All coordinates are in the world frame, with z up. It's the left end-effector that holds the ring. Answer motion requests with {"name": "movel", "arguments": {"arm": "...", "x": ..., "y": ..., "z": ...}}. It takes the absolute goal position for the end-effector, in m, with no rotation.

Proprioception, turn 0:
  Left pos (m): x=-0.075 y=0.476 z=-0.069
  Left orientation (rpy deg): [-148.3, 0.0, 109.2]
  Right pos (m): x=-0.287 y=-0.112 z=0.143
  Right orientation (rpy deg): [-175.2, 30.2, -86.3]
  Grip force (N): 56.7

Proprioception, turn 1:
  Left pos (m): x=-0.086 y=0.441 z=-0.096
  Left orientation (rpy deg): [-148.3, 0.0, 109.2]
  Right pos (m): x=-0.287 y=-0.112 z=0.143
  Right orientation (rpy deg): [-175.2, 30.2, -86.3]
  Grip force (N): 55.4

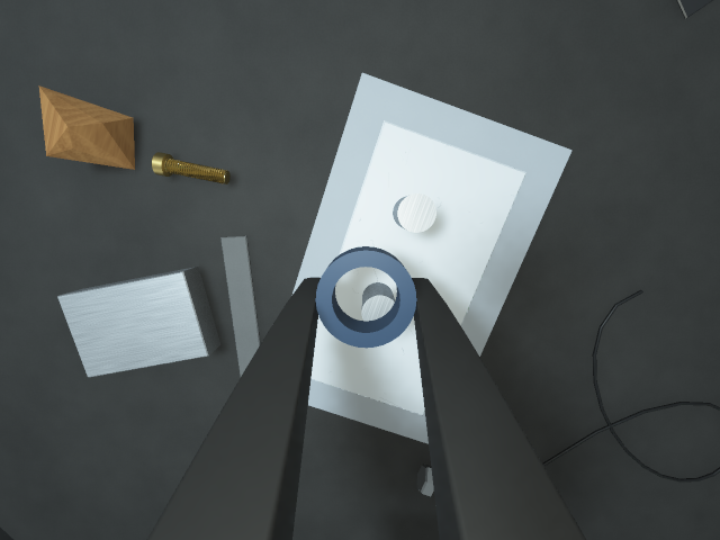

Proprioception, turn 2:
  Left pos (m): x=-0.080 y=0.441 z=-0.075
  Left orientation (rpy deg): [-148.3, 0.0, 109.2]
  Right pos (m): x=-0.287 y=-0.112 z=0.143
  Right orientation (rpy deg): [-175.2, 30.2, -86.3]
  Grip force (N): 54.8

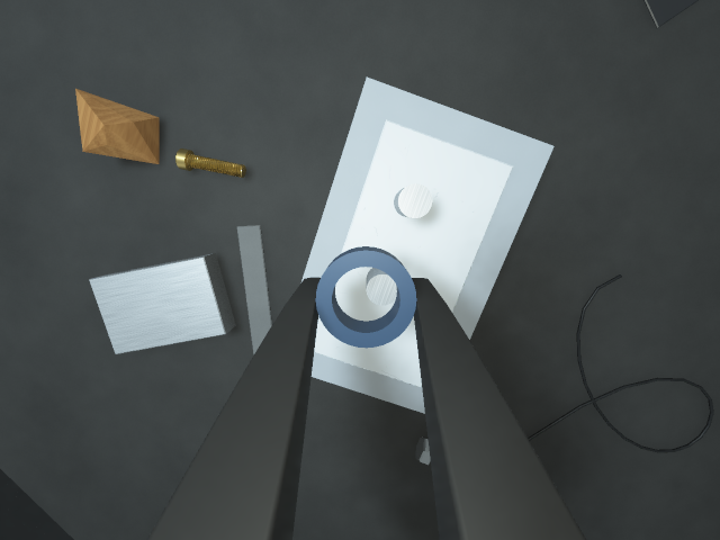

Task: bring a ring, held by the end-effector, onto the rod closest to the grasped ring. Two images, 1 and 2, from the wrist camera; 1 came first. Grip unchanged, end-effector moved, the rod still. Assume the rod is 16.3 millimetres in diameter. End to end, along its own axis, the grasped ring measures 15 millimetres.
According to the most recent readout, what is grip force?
54.8 N
